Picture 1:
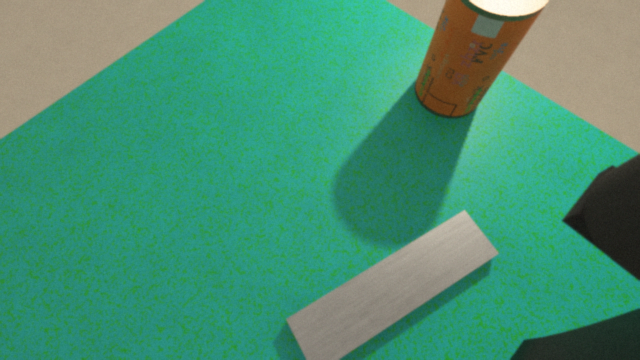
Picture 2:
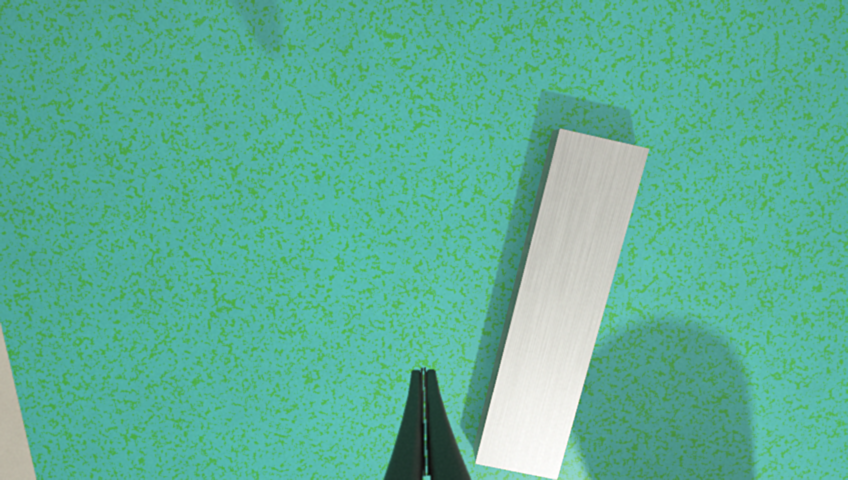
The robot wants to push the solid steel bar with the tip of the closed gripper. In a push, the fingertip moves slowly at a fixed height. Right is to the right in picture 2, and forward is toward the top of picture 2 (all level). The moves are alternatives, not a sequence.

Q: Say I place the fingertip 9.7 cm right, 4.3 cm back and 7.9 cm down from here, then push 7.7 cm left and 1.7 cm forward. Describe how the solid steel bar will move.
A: It slides, and turns clockwise by about 40° (seen from above).

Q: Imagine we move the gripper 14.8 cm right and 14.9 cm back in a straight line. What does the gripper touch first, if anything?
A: The can

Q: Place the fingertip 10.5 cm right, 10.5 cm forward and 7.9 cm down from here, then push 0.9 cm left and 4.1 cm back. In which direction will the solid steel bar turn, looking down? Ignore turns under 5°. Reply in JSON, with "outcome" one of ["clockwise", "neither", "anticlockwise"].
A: {"outcome": "neither"}

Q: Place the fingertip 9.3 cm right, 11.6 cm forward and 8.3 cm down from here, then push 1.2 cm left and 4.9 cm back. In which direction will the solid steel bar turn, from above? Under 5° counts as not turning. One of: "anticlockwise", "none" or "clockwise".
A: none

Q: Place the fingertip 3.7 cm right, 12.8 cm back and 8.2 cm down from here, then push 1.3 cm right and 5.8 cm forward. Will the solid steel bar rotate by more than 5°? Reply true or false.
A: false

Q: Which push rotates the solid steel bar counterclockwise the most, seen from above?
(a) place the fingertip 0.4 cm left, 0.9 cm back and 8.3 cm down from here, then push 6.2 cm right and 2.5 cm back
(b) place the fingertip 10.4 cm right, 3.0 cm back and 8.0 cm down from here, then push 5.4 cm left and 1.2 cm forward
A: (a)

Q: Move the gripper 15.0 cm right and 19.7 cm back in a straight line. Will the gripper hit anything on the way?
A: Yes.

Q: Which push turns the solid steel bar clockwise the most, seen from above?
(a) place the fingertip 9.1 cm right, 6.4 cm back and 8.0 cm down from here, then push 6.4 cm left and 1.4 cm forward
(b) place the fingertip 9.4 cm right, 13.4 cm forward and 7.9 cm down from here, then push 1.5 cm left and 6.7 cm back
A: (a)

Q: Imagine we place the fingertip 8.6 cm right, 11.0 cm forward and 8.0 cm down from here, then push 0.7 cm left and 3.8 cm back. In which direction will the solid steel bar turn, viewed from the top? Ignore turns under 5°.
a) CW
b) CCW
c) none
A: c

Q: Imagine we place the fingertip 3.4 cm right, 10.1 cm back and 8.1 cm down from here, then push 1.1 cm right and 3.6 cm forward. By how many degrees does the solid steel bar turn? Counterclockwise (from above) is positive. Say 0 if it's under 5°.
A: 0
